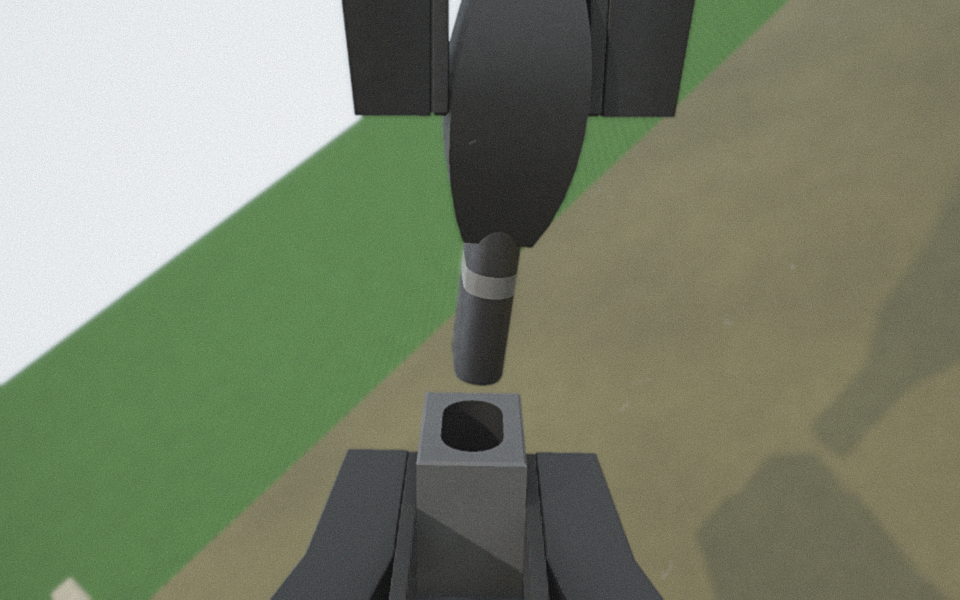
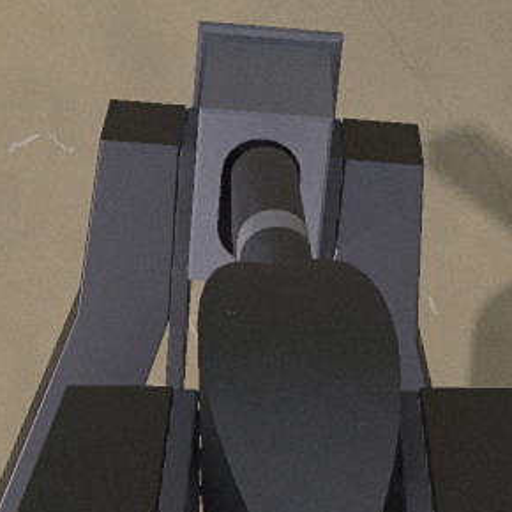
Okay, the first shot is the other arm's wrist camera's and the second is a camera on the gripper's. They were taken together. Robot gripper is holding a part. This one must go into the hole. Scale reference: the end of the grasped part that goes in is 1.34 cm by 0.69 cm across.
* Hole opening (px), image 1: (472, 424)
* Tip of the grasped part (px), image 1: (476, 363)
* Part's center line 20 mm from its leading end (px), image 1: (493, 231)
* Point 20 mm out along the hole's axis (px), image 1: (474, 291)
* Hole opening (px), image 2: (258, 202)
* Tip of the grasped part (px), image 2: (263, 200)
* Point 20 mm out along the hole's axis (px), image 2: (254, 292)
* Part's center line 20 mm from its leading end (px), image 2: (279, 309)
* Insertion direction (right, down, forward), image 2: [0.01, -0.37, 0.93]
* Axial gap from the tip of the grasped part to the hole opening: 8 mm
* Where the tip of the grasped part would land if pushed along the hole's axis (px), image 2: (265, 169)
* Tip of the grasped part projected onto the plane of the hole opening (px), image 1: (475, 411)

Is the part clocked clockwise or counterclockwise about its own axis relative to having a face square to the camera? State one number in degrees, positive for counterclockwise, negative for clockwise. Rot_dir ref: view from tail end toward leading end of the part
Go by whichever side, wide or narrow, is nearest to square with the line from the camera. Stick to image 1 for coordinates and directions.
7.8

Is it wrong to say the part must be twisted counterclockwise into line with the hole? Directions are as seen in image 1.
Yes

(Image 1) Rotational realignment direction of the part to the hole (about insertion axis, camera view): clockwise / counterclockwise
clockwise

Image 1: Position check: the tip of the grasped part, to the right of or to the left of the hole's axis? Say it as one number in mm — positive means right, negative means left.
0

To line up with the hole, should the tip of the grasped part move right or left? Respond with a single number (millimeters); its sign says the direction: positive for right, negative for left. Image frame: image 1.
0

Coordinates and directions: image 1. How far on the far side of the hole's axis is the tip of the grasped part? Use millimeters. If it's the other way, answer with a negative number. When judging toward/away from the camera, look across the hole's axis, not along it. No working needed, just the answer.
4

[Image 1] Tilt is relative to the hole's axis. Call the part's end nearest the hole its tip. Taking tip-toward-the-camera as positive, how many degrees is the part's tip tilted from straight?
-3.8 degrees

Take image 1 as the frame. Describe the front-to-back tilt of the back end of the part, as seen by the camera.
Leaning toward the camera

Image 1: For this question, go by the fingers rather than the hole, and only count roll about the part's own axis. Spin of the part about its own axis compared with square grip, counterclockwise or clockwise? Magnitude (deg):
0.2 degrees clockwise

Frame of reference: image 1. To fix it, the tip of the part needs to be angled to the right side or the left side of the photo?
It needs to be angled to the right side.

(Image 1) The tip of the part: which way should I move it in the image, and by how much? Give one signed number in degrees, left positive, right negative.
-5.6°
